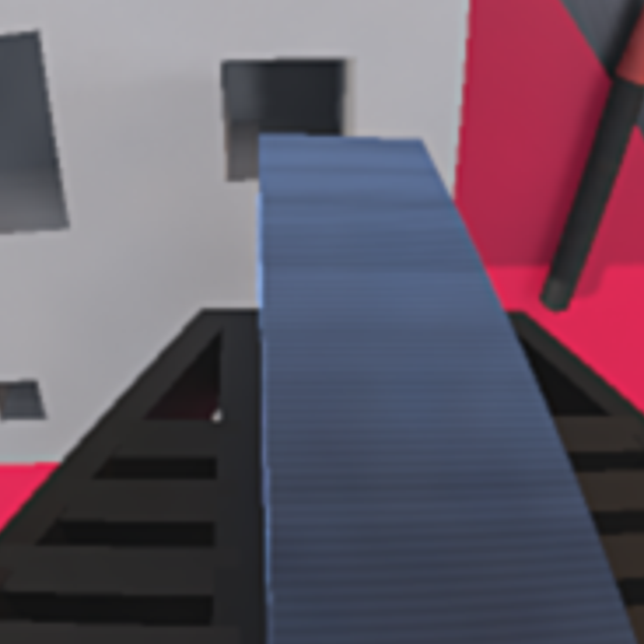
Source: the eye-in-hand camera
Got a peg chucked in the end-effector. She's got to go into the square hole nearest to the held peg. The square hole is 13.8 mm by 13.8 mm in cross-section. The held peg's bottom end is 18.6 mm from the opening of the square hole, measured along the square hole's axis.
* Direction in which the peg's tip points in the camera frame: [-0.03, -0.64, 0.77]
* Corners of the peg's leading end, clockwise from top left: (258, 135), (422, 139), (406, 277), (257, 275)
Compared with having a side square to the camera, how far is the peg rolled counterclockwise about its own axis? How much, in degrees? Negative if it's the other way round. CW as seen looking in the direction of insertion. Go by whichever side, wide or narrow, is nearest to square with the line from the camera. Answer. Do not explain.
-13.6
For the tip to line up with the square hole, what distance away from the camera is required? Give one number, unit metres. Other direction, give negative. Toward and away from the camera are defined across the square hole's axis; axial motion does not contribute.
-0.0019
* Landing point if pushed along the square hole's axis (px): (320, 132)
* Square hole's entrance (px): (289, 120)
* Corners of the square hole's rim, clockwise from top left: (219, 60), (356, 57), (353, 178), (226, 181)
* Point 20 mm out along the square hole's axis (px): (299, 202)
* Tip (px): (336, 209)
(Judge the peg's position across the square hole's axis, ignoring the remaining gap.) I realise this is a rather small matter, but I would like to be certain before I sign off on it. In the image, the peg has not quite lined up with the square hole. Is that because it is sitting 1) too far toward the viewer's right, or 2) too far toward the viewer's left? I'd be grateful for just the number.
1
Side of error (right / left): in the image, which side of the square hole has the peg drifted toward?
Right
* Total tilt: 0.0°
